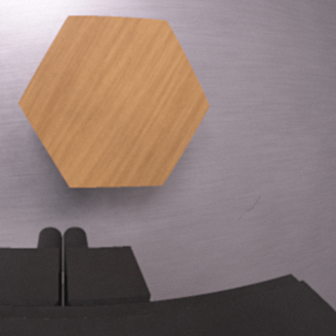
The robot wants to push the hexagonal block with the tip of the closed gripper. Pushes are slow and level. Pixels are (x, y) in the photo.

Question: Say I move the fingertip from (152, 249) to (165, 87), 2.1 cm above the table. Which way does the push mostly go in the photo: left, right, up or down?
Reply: up

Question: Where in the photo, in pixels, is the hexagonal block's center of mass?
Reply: (111, 100)

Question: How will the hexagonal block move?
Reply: It slides, and turns counterclockwise by about 30° (seen from above).
